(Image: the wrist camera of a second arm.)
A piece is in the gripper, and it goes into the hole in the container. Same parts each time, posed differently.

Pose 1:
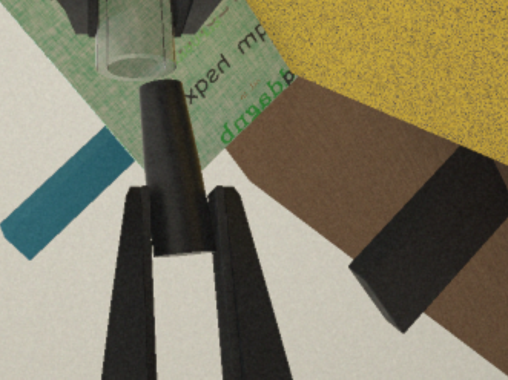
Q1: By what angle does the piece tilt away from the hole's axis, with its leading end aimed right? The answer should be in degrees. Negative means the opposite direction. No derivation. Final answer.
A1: -5
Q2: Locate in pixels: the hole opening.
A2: (136, 68)
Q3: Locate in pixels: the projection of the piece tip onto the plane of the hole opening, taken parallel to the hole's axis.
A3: (159, 77)

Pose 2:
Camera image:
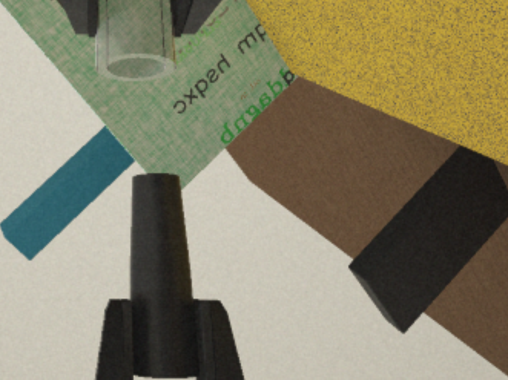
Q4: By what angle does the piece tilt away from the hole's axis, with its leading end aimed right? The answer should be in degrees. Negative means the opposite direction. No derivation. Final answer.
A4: 0
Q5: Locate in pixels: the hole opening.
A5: (136, 68)
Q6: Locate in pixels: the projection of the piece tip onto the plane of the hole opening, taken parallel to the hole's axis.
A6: (151, 76)

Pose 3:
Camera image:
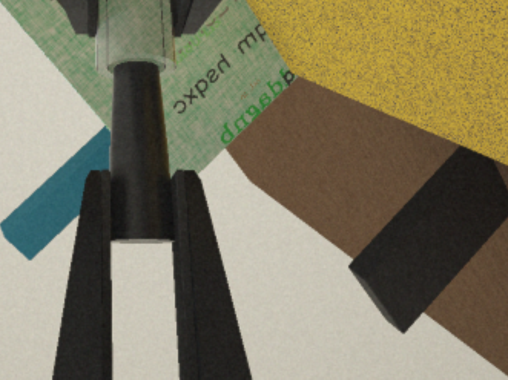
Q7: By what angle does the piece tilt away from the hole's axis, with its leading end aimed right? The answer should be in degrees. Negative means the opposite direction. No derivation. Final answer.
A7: 0
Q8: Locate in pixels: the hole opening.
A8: (136, 68)
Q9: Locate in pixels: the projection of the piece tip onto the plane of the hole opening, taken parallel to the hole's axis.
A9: (136, 68)

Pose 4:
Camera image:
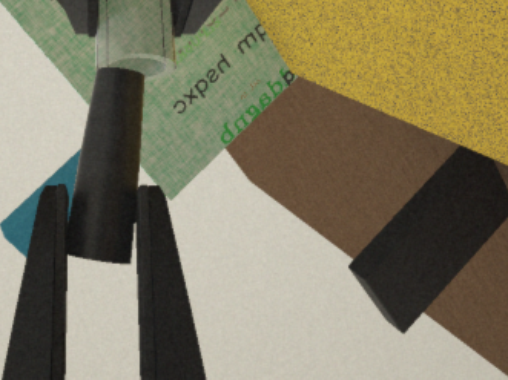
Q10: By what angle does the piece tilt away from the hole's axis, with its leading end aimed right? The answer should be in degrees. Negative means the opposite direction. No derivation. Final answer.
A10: +8
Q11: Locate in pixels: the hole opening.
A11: (136, 68)
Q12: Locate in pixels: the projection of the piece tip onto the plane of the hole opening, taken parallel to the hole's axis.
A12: (120, 56)
